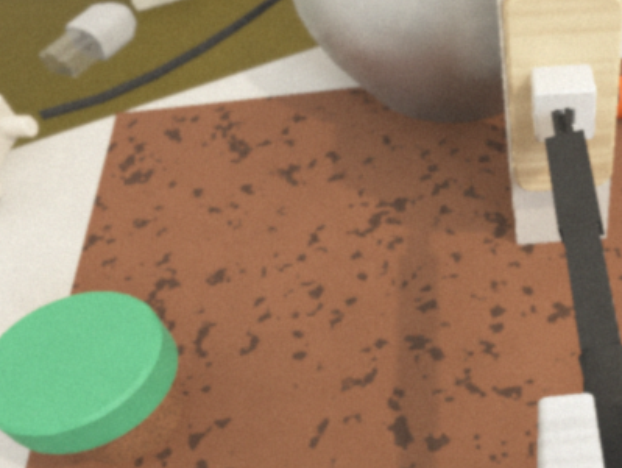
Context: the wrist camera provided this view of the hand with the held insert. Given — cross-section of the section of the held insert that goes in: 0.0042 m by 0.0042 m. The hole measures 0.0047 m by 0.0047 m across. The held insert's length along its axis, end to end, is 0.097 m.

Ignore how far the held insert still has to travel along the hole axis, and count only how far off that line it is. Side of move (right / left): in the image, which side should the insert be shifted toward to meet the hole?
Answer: Right

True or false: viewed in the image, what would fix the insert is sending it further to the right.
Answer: True

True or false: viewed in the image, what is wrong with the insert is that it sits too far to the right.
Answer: False

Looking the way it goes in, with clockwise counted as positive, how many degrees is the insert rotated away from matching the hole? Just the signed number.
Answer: -12

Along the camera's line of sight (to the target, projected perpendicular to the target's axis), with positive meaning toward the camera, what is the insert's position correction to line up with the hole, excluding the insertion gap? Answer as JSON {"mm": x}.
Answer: {"mm": -4}

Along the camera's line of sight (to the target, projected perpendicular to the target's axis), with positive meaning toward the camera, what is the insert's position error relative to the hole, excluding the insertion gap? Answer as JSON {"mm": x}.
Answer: {"mm": 4}

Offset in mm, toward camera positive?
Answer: 4 mm
